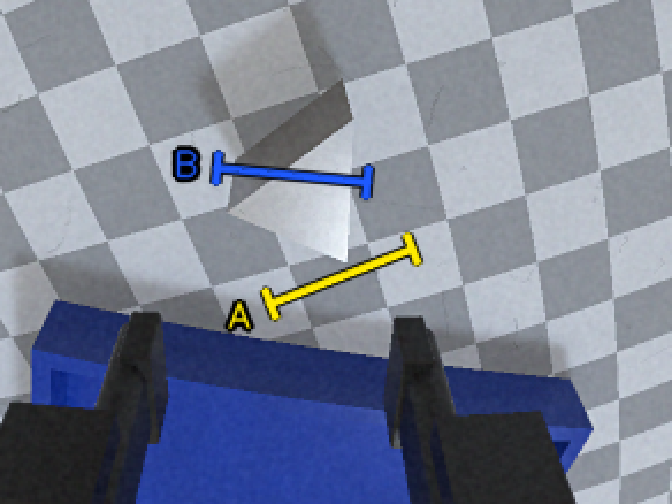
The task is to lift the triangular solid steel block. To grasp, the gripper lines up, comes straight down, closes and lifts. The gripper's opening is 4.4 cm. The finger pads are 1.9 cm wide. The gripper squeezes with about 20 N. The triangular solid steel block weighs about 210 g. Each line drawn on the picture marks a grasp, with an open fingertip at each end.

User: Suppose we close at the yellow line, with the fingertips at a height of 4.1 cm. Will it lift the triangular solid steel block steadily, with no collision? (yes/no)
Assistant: no
